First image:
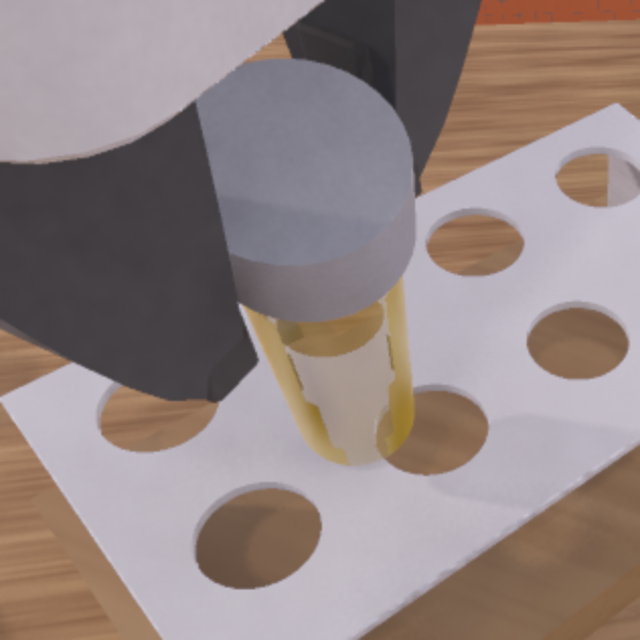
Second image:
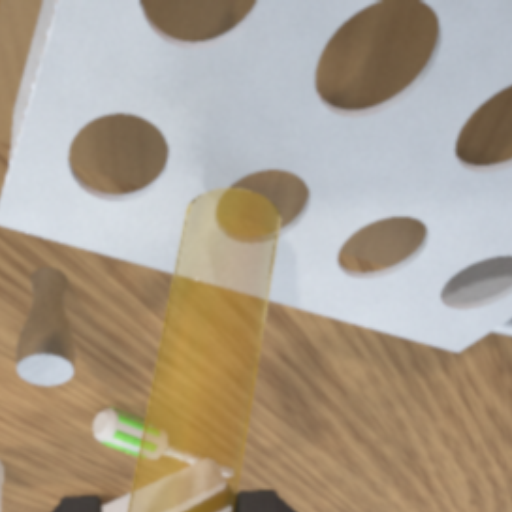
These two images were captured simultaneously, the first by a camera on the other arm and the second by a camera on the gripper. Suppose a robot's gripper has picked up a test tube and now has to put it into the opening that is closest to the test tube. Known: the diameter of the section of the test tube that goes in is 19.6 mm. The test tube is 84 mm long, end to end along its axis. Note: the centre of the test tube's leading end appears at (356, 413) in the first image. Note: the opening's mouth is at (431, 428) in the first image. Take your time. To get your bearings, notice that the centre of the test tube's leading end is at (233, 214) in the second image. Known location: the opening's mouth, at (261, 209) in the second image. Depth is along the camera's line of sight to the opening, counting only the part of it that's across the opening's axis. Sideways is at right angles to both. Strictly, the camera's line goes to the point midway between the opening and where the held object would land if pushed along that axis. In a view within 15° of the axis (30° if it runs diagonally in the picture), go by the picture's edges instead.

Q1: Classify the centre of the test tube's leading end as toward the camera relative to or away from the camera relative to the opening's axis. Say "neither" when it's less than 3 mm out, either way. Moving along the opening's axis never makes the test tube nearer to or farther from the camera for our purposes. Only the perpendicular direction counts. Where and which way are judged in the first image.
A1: neither

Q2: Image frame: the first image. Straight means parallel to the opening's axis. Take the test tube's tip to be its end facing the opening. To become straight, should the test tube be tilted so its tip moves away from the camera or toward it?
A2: It should be tilted so its tip moves toward the camera.

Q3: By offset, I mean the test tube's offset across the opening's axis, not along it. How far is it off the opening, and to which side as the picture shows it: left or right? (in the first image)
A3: 12.1 mm to the left

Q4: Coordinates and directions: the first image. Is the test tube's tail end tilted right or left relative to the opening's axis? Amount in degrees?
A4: 2 degrees right

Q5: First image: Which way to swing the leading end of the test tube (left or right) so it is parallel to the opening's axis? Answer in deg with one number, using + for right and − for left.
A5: +2
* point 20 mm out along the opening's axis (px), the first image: (418, 361)
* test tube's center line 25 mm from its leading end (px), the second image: (213, 326)
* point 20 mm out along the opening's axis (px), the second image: (273, 277)
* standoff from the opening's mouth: 10.3 mm
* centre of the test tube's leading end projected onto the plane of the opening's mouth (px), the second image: (228, 179)
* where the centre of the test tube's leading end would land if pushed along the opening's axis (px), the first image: (366, 446)

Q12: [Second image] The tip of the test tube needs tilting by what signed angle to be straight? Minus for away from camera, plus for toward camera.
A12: -10°

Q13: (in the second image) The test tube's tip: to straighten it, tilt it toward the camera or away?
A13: Away, by 10°.
